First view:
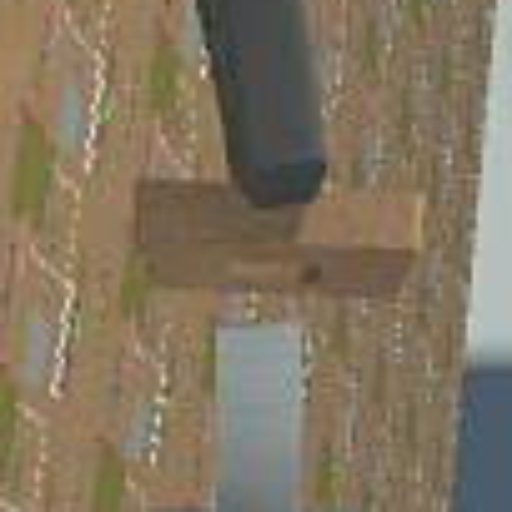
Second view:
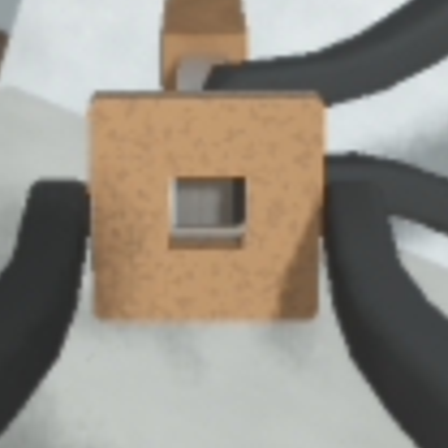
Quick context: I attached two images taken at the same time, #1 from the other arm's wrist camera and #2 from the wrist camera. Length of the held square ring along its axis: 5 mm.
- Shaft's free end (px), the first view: (257, 328)
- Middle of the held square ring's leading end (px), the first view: (275, 272)
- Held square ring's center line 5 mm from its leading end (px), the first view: (277, 222)
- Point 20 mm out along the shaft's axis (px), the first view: (258, 128)
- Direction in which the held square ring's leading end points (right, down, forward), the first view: [-0.05, 1.00, 0.04]
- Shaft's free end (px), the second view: (204, 198)
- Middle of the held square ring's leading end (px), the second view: (205, 200)
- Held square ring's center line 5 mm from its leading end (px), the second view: (205, 212)
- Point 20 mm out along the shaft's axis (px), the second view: (205, 258)
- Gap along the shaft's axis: 5.6 mm
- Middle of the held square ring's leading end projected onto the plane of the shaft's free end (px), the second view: (205, 184)
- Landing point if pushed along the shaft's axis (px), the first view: (275, 328)
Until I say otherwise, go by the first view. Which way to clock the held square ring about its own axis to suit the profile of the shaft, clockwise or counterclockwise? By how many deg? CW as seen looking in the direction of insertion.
0 deg
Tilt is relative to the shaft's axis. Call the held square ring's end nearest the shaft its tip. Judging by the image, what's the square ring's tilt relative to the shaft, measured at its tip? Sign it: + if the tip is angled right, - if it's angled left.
-3°
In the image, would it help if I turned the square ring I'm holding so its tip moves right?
Yes
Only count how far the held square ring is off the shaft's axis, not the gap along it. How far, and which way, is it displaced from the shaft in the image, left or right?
1.7 mm right
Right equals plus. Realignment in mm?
-1.7 mm
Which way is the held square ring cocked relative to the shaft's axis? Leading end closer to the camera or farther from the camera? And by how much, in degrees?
0 deg
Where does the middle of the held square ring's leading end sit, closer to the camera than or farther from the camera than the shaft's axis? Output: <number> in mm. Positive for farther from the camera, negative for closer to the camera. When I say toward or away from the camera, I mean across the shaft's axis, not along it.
0.0
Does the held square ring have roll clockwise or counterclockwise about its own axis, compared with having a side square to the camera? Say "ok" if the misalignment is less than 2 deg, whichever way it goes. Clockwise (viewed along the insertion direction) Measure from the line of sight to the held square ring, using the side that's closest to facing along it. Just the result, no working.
ok
